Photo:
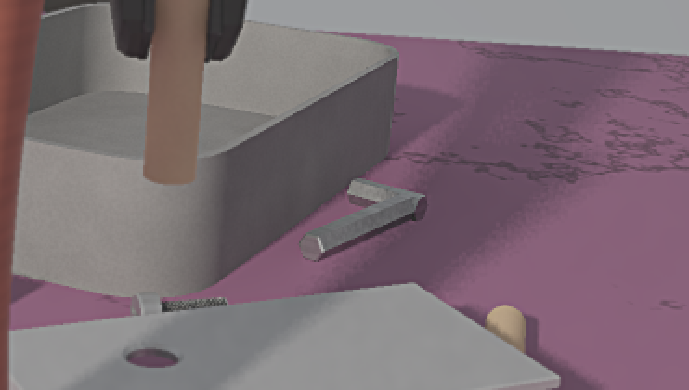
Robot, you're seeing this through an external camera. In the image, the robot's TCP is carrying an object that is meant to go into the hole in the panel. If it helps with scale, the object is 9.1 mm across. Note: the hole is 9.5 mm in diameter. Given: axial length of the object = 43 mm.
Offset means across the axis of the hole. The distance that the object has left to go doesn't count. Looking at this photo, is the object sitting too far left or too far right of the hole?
It's sitting too far right.
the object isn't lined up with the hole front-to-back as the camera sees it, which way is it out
back, away from the camera
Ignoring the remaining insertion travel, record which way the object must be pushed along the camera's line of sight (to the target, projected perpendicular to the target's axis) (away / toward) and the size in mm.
Toward, 1.8 mm
